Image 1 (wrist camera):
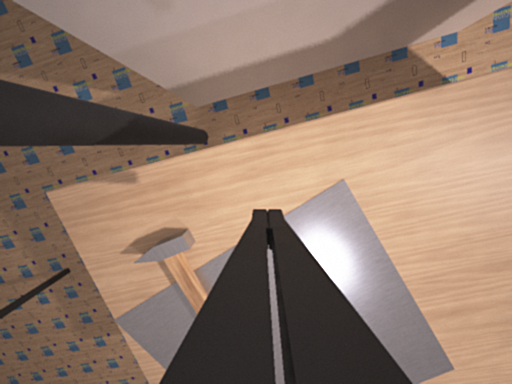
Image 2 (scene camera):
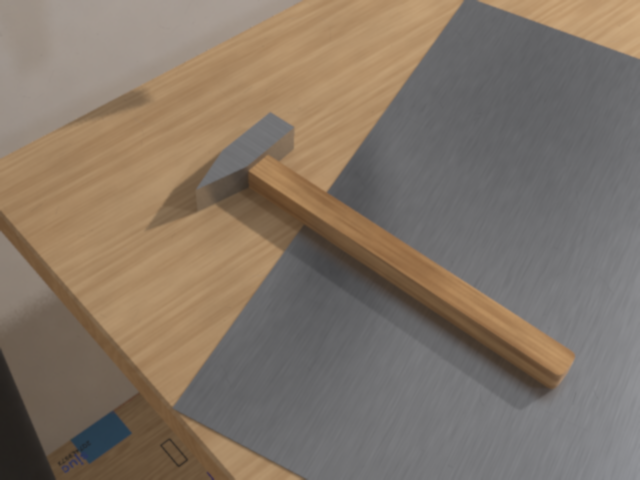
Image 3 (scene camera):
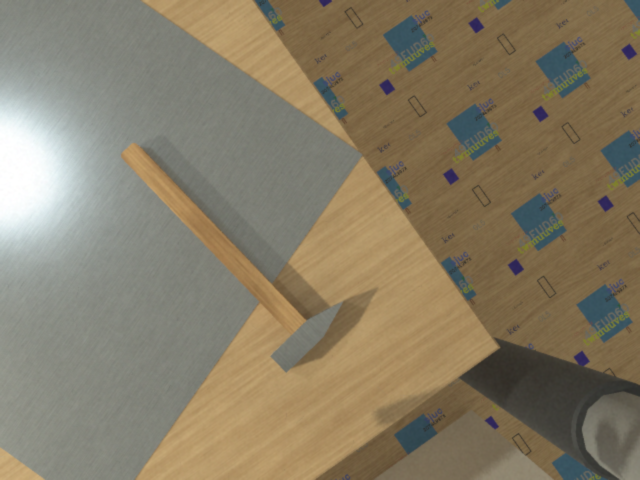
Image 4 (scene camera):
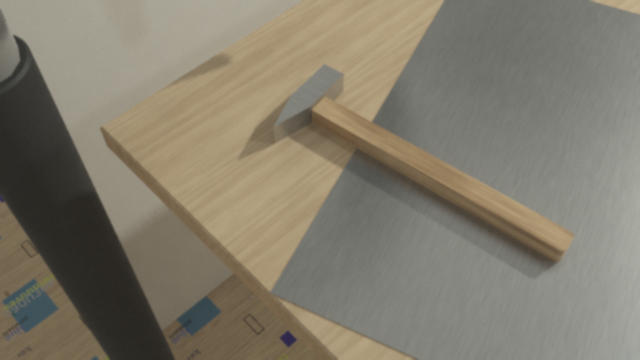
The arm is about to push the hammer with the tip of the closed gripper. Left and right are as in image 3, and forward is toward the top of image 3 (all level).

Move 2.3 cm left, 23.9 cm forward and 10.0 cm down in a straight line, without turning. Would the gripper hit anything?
Yes
